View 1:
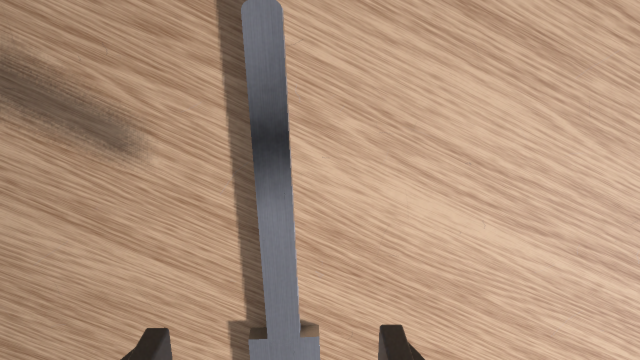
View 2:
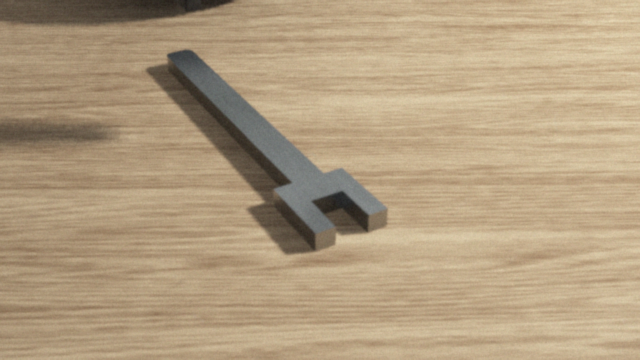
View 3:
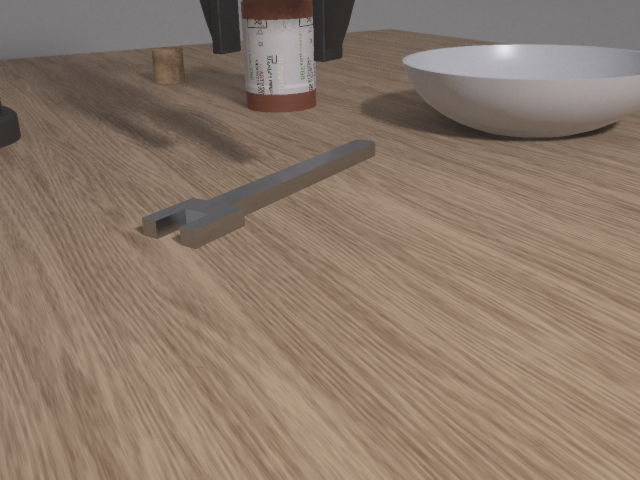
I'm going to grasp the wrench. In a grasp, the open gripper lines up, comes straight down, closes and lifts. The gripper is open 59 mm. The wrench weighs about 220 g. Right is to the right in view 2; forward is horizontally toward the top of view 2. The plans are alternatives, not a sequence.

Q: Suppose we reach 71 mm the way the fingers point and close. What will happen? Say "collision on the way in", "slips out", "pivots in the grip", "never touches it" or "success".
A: success

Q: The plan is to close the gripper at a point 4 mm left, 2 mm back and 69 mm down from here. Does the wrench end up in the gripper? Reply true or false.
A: true

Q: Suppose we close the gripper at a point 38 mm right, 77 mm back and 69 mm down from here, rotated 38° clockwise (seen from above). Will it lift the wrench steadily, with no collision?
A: No.

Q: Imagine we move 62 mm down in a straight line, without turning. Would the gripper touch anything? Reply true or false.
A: false

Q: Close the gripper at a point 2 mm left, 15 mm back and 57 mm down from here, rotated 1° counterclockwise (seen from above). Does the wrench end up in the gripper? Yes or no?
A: No

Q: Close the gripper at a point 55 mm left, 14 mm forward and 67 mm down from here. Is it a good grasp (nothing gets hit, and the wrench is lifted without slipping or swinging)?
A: No.

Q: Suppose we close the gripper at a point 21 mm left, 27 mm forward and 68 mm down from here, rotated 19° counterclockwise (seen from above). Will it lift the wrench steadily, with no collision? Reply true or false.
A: true

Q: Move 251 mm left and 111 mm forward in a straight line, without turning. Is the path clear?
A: No.

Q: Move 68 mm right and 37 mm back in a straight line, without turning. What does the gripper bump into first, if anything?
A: Nothing

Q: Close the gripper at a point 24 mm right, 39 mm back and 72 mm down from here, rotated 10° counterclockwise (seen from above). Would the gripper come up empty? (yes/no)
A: no

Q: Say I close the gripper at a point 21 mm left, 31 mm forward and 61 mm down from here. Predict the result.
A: The fingers miss it, and close on air.
